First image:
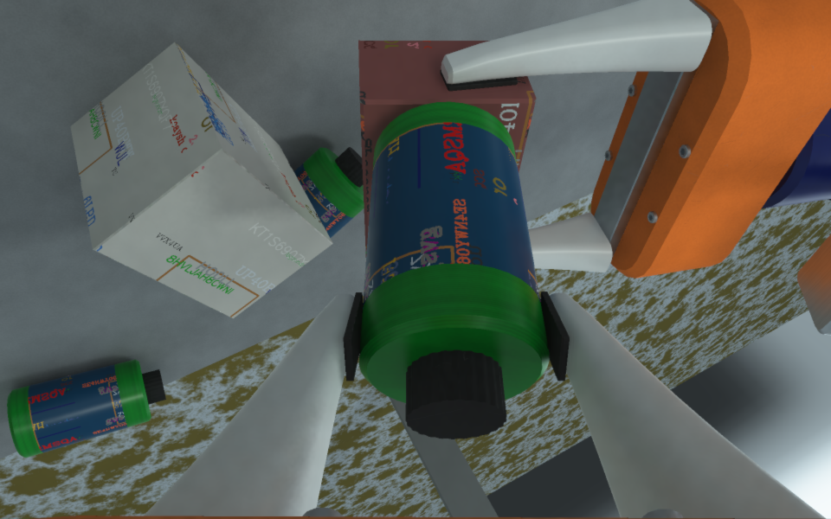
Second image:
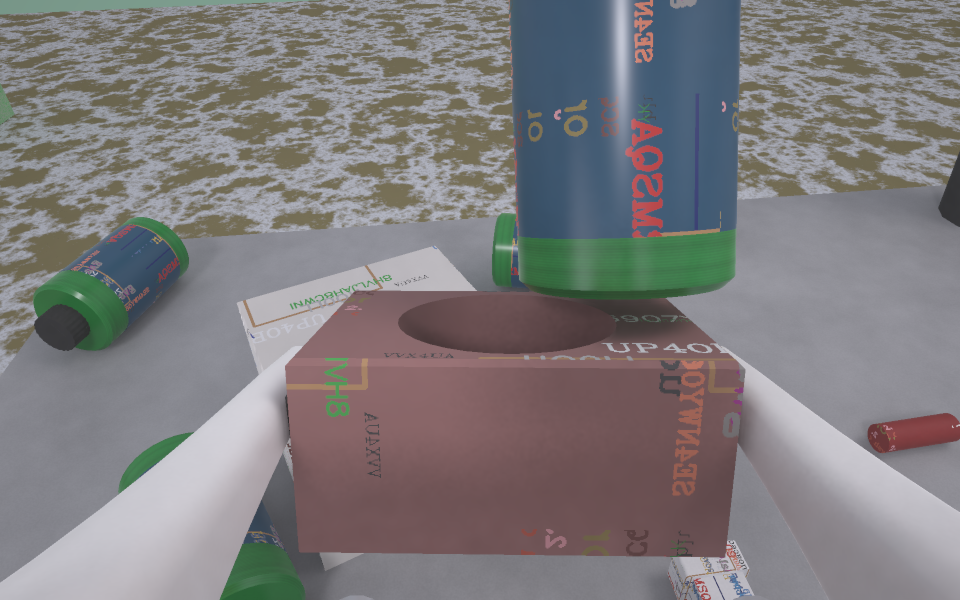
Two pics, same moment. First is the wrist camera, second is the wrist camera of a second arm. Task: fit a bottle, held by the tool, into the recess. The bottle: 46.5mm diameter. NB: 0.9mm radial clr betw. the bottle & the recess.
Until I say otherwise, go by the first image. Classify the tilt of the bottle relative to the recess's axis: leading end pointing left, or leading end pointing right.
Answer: right

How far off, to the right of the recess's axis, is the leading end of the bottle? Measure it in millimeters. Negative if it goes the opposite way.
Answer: 4

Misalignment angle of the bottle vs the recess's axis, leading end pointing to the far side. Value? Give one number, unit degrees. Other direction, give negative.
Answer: -2

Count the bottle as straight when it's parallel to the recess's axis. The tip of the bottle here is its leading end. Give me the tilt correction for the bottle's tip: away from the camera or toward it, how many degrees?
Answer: Away from the camera, 2°

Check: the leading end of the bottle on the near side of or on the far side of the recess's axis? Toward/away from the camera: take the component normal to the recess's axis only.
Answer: near side

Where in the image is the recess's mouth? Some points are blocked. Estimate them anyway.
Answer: [440, 198]

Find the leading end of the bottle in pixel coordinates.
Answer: [443, 157]

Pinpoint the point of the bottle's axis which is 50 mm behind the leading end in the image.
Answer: [449, 277]

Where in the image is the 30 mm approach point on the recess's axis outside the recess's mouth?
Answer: [450, 258]

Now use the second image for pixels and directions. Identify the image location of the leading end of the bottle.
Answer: [623, 283]

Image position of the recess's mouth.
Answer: [506, 319]

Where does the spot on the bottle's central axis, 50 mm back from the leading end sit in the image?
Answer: [620, 49]

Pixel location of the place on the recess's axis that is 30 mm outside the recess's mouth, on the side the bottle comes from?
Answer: [508, 183]

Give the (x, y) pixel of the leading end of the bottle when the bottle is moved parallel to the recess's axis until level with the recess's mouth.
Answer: [621, 317]

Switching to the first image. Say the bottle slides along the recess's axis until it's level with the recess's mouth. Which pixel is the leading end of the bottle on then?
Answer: [440, 142]

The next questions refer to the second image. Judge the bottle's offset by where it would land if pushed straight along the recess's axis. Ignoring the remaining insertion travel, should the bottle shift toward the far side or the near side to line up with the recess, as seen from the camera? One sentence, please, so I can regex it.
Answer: It should shift toward the near side.

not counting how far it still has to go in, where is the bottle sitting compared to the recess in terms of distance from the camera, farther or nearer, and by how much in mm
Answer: farther, 5 mm
